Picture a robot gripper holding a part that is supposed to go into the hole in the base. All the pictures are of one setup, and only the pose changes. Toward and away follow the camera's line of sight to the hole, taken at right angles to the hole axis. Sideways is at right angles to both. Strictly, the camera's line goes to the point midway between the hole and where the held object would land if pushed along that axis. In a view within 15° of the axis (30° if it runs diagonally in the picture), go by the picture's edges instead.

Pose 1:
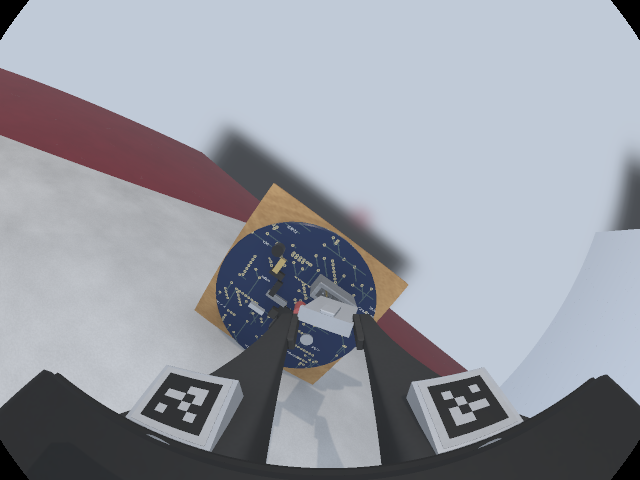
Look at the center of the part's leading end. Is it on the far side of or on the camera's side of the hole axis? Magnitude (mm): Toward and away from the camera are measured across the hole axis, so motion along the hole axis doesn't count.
far side, 1 mm
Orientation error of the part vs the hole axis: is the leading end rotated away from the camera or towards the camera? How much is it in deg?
away, 17°
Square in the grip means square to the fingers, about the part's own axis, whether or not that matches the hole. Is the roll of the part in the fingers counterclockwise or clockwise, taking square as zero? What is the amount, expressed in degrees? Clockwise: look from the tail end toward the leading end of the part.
clockwise, 16°
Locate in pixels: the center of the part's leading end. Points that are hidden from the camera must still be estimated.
(338, 306)
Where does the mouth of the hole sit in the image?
(333, 302)
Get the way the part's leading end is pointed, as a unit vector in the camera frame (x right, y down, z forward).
[0.24, 0.08, 0.97]

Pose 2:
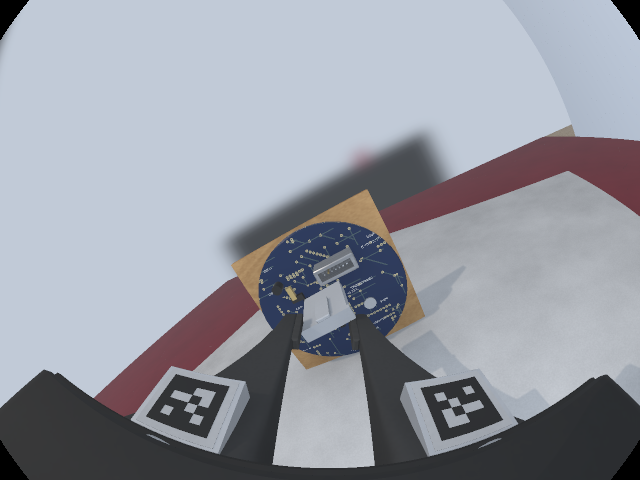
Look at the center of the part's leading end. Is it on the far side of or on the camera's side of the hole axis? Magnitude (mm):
far side, 6 mm
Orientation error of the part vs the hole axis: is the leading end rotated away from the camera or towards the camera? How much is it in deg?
away, 2°
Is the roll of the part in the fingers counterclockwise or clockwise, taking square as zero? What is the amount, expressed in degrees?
counterclockwise, 31°
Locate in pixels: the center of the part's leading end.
(323, 294)
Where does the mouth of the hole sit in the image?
(335, 270)
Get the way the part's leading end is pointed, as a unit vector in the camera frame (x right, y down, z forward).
[-0.03, -0.18, 0.98]

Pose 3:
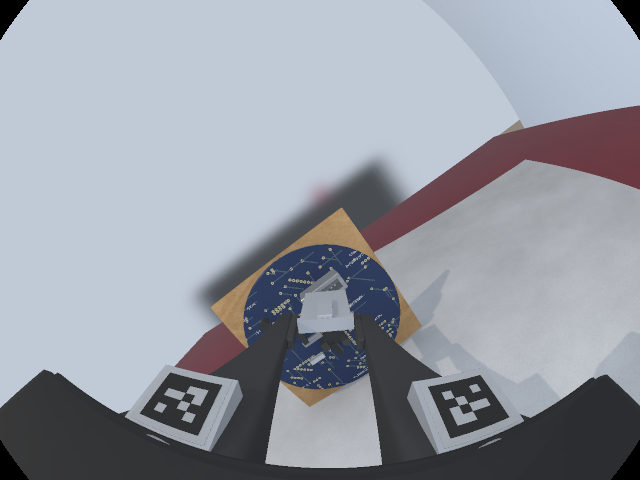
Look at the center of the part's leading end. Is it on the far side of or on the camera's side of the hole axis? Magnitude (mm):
0 mm
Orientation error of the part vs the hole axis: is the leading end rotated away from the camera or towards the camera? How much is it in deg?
towards, 1°
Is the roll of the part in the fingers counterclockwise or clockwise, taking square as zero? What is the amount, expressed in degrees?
counterclockwise, 6°
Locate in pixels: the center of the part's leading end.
(325, 295)
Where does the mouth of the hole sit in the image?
(324, 294)
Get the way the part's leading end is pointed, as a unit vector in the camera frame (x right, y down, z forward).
[0.02, -0.14, 0.99]

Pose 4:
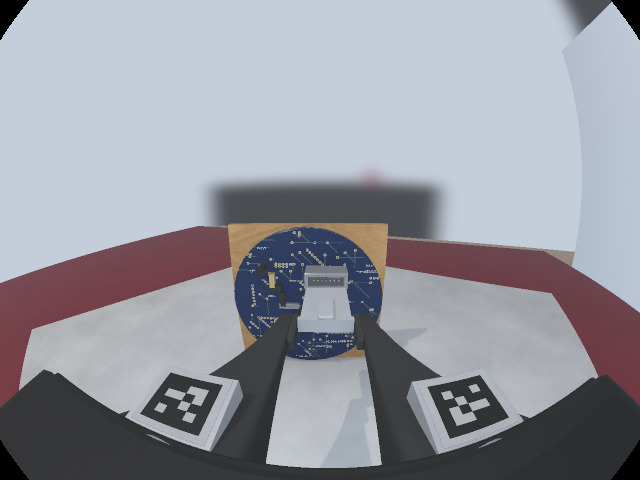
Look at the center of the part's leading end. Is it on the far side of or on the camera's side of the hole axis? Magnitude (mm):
0 mm
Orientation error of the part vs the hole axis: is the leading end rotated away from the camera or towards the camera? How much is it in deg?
0°
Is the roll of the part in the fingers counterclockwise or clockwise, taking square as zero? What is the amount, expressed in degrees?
0°
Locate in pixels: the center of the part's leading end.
(326, 292)
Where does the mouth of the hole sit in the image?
(326, 281)
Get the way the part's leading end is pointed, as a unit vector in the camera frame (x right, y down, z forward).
[0.03, -0.22, 0.98]

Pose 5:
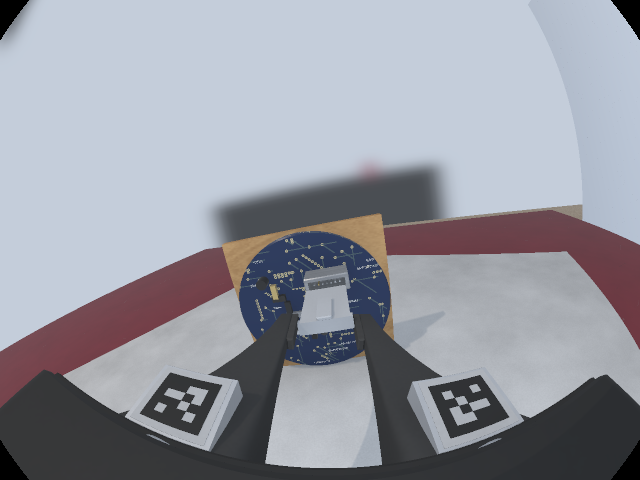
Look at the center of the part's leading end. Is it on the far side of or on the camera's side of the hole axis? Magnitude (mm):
0 mm
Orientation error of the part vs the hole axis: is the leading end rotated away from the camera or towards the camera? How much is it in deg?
0°
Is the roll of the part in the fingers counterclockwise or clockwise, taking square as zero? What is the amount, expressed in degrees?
counterclockwise, 11°
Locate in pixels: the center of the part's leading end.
(326, 292)
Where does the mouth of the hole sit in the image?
(326, 284)
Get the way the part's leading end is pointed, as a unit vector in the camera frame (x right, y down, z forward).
[0.04, -0.22, 0.97]

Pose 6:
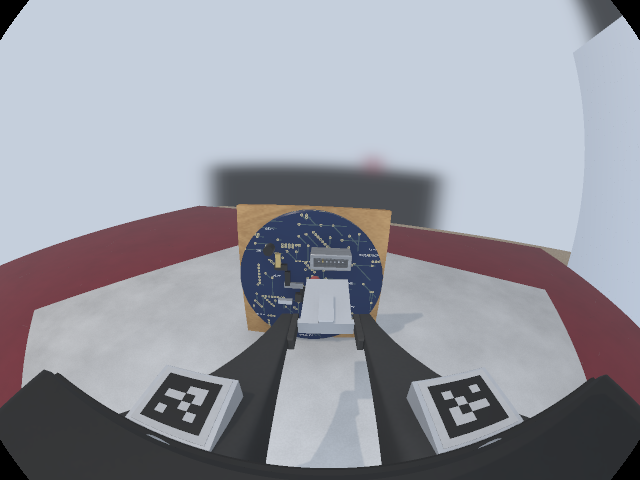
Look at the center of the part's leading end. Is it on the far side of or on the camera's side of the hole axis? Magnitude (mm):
far side, 1 mm
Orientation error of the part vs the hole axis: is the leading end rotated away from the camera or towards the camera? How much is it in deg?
towards, 8°
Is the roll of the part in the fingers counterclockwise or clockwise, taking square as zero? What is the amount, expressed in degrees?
0°
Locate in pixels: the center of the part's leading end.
(327, 283)
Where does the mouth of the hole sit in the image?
(330, 263)
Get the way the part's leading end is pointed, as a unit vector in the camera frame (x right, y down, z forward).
[0.04, -0.43, 0.90]

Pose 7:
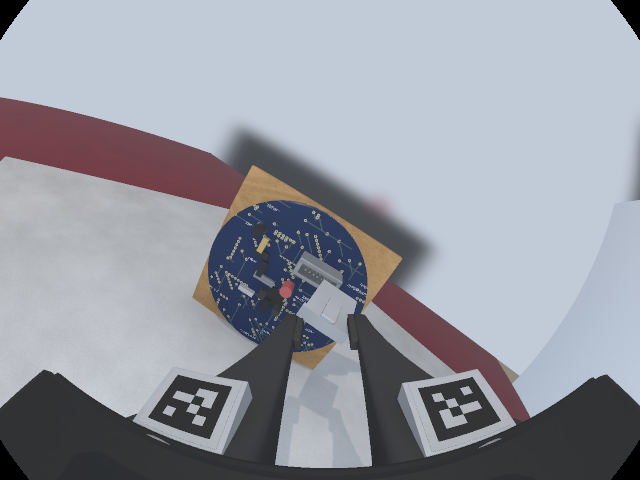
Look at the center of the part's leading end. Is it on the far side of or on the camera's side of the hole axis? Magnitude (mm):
far side, 6 mm
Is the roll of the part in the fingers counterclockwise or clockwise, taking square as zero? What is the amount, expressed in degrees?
clockwise, 32°
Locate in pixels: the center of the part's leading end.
(337, 293)
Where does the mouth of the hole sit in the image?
(317, 278)
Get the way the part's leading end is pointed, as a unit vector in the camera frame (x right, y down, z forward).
[0.26, -0.19, 0.95]

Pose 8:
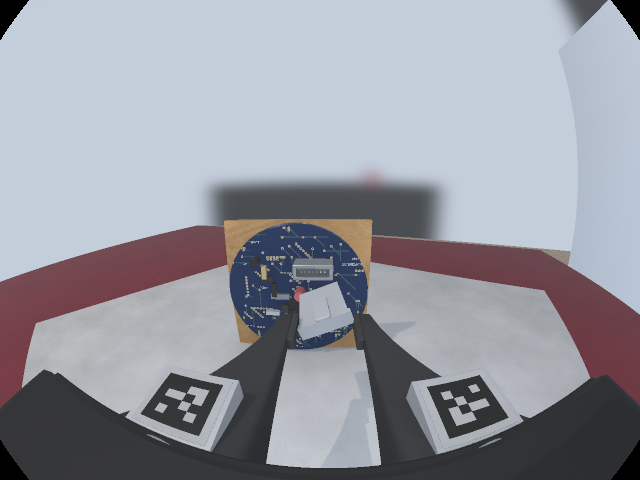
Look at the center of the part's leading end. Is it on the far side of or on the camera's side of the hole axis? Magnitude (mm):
0 mm
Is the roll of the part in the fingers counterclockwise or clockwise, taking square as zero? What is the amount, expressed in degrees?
counterclockwise, 20°
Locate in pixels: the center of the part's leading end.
(319, 292)
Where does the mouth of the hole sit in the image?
(312, 273)
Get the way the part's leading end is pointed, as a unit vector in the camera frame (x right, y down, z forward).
[-0.08, -0.22, 0.97]
